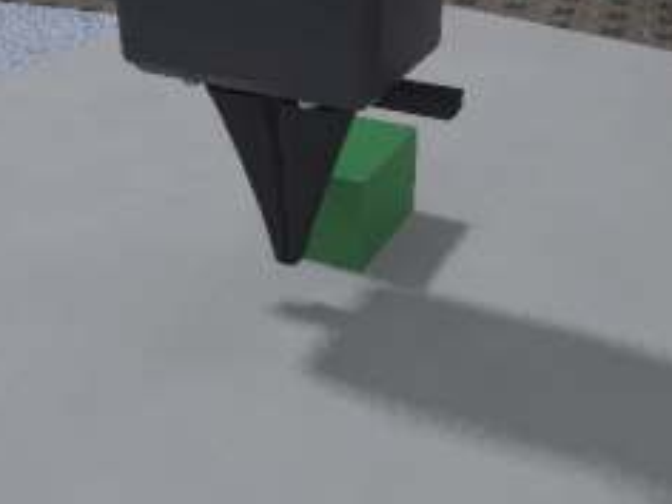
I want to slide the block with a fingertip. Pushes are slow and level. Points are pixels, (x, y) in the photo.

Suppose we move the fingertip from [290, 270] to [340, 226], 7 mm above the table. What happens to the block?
It slides along with almost no turn.
